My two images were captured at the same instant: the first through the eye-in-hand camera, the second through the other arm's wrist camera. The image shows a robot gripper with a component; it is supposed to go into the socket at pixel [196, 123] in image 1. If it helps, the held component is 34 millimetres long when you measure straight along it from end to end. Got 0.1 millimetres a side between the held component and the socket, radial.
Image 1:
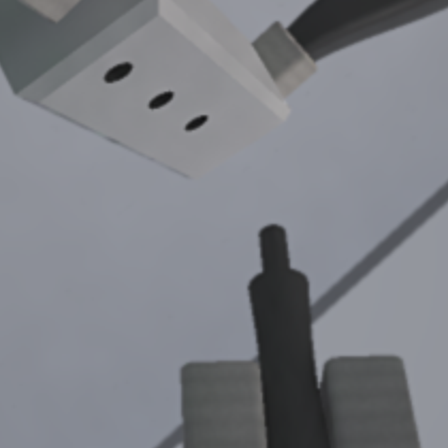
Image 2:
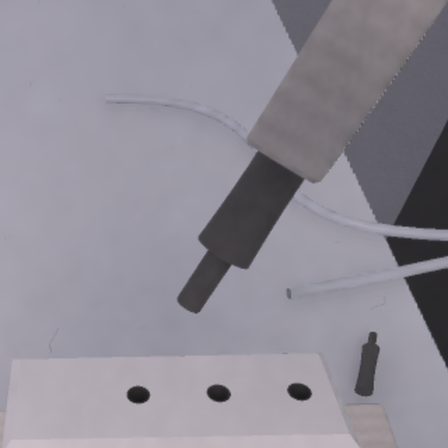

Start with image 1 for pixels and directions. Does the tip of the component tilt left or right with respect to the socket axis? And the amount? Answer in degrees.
18° right
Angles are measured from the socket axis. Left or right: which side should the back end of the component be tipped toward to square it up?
Right
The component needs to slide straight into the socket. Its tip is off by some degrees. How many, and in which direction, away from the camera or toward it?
27 degrees, away from the camera.
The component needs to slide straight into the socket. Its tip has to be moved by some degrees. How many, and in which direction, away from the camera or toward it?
27 degrees, toward the camera.
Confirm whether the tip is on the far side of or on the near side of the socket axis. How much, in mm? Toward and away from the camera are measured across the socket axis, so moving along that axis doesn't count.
6.4 mm to the near side
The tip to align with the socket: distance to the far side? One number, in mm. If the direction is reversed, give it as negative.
6.4
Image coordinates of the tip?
(272, 232)
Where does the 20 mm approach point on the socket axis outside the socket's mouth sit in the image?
(262, 240)
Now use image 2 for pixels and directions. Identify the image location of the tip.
(187, 305)
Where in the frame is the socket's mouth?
(138, 394)
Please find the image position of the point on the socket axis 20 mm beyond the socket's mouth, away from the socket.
(142, 300)
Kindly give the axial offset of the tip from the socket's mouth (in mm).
21.3
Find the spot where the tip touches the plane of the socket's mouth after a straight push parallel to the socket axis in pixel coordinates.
(176, 407)
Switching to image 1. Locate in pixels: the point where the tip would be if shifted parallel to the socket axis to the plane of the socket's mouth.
(197, 101)
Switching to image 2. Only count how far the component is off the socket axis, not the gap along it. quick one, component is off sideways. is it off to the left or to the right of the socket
to the right
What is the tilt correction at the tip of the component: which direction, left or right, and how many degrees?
Right, 27°
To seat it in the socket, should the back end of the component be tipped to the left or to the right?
left
